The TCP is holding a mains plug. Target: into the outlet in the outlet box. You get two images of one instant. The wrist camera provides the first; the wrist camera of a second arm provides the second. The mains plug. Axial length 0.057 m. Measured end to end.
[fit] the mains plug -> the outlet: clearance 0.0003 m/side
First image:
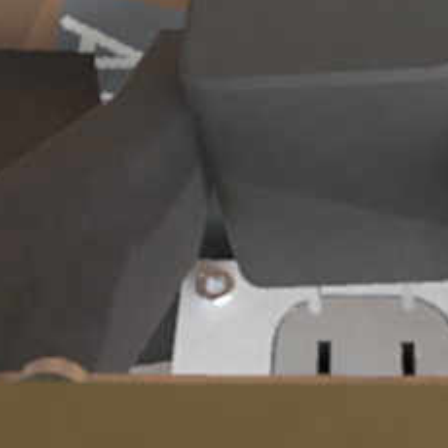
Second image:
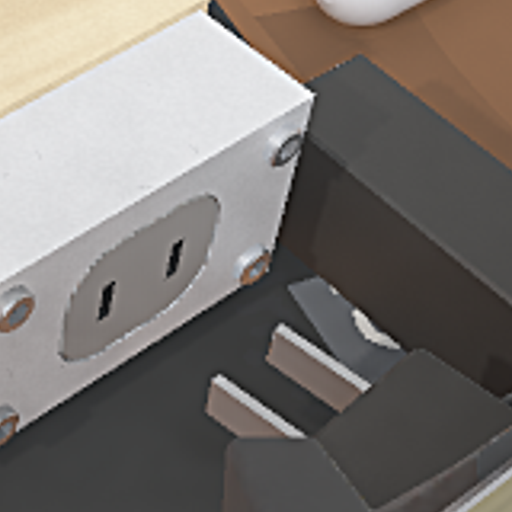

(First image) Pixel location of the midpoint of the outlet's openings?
(366, 363)
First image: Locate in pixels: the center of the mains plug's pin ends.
(362, 291)
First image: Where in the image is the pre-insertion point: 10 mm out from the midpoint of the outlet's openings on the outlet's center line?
(367, 329)
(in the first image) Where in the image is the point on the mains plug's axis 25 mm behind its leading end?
(348, 191)
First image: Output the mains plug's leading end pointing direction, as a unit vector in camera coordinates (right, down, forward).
[0.09, 0.71, 0.70]
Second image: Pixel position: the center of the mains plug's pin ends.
(242, 366)
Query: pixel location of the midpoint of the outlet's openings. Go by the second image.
(140, 279)
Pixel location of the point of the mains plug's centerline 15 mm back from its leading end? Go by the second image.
(334, 431)
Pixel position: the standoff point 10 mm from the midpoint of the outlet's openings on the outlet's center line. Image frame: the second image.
(192, 324)
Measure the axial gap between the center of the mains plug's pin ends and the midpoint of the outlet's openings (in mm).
18.5
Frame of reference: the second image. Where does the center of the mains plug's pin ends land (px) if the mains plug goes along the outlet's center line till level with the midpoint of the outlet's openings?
(144, 282)
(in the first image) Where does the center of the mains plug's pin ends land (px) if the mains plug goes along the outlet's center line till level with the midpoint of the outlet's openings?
(360, 356)
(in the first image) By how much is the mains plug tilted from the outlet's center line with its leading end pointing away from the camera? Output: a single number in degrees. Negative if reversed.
2
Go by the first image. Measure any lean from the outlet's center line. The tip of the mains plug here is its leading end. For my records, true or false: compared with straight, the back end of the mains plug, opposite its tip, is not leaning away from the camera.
True
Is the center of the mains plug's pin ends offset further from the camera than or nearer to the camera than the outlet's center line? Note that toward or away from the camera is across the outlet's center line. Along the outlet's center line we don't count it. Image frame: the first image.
further
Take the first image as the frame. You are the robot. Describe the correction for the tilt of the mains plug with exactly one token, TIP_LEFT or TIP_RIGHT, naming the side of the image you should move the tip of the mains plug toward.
TIP_LEFT
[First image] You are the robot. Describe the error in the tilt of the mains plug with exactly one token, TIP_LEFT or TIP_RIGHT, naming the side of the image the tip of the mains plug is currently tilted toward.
TIP_RIGHT
